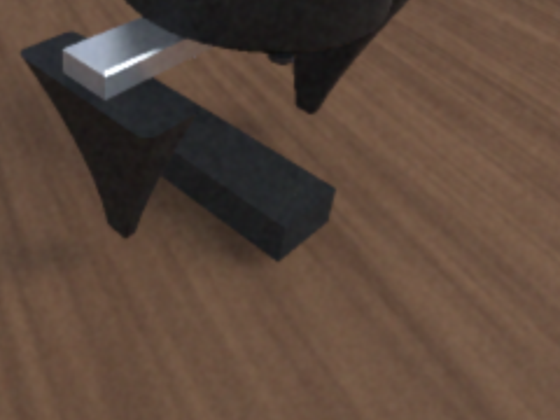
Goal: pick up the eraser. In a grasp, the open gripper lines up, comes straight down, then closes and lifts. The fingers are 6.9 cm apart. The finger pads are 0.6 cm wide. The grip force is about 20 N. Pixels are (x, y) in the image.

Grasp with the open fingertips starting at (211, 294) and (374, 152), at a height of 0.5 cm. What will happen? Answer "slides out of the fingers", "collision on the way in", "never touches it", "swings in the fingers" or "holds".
holds
